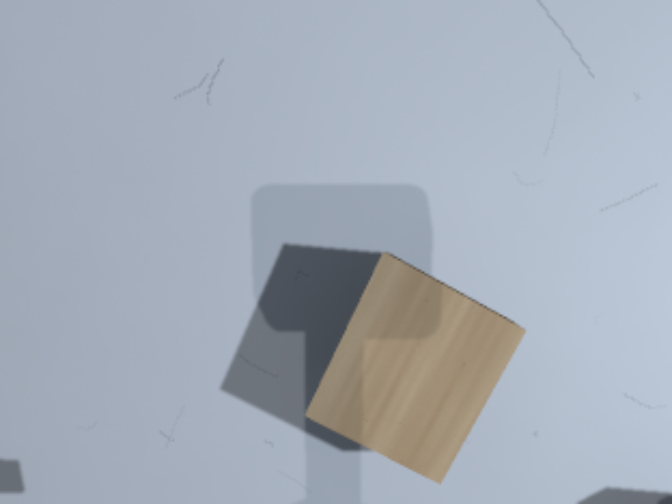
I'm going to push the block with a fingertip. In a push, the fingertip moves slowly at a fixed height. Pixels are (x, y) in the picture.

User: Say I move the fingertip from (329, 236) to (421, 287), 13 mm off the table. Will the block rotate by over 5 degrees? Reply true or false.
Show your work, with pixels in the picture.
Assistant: In the picture, it goes mostly right.
The center of mass is at (414, 364).
The push's line passes above the center of mass.
Pushing right, above the center of mass, turns it clockwise.
Answer: true
